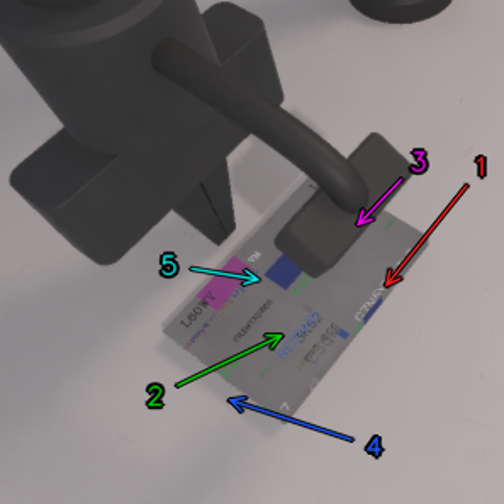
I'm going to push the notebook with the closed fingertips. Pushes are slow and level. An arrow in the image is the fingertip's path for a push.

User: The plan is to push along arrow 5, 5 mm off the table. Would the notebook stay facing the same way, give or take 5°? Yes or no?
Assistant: Yes
